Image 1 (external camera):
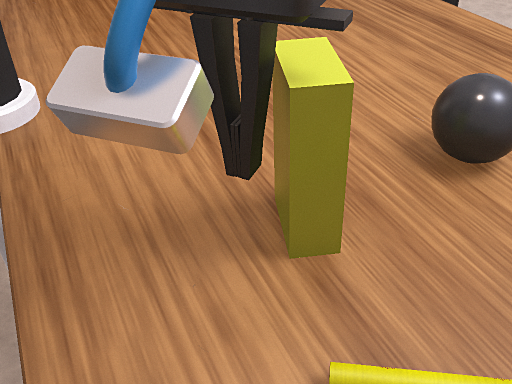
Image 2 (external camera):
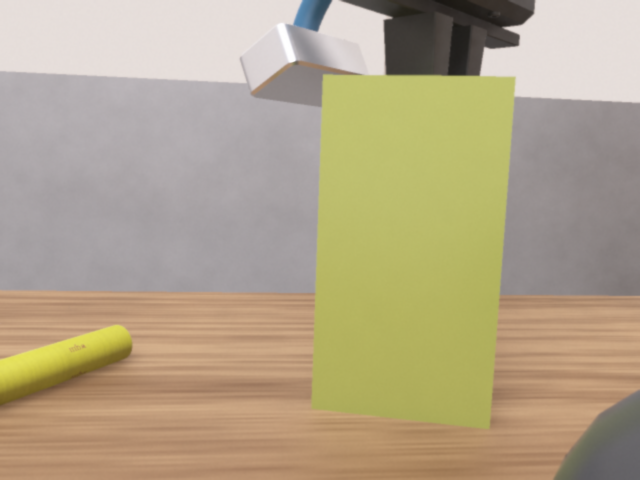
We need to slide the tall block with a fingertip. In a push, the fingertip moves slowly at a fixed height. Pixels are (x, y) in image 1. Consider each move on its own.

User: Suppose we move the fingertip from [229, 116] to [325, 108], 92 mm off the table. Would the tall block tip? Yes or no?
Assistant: Yes

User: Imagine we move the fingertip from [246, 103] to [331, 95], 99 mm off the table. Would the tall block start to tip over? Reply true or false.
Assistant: true
